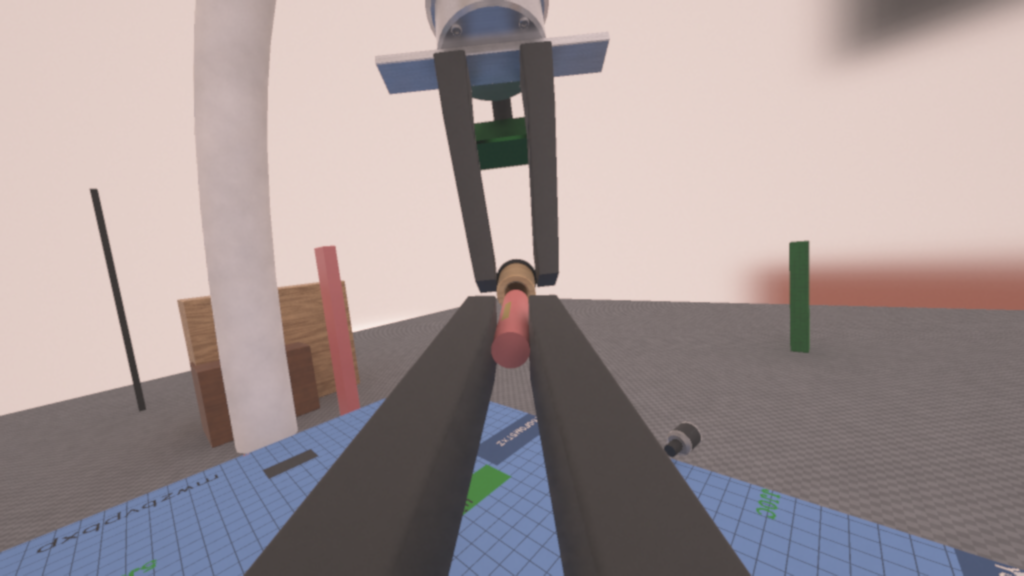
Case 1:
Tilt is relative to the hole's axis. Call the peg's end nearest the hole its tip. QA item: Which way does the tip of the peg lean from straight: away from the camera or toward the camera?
The tip leans 6.7° away from the camera.

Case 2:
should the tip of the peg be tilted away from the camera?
no
